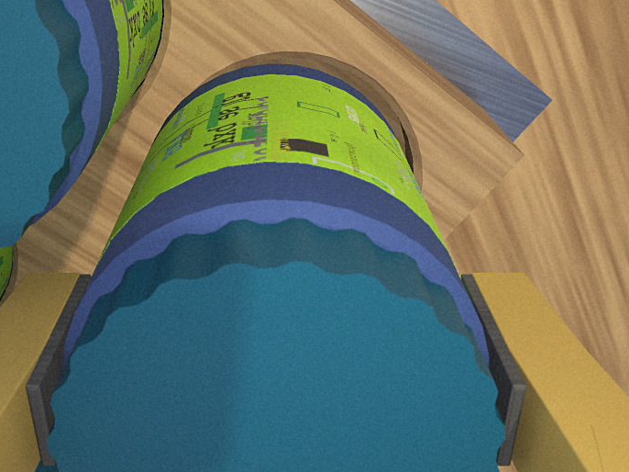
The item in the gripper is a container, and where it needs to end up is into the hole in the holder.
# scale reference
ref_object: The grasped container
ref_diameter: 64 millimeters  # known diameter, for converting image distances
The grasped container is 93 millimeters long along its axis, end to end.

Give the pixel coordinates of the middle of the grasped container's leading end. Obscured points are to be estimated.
(276, 193)
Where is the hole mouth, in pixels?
(289, 187)
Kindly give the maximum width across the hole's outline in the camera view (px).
251 px
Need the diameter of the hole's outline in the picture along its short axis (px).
234 px
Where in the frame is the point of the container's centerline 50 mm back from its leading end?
(276, 296)
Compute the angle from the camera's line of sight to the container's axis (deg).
23°
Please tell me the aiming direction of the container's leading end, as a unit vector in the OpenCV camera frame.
[0.00, -0.48, 0.88]
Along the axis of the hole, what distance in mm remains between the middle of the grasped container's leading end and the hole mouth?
9.1 mm
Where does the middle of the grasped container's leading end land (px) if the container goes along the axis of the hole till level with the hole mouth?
(276, 179)
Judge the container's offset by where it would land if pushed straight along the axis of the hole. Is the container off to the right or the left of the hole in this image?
The left
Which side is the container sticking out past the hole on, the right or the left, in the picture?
left
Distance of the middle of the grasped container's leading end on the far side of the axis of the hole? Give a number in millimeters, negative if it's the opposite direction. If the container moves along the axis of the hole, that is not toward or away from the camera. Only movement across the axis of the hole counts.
-2.3
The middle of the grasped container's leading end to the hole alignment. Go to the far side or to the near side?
far side
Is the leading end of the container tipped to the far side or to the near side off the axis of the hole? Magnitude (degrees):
0°
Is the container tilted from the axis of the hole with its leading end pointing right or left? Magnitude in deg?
0°
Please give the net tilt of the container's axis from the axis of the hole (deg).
0°
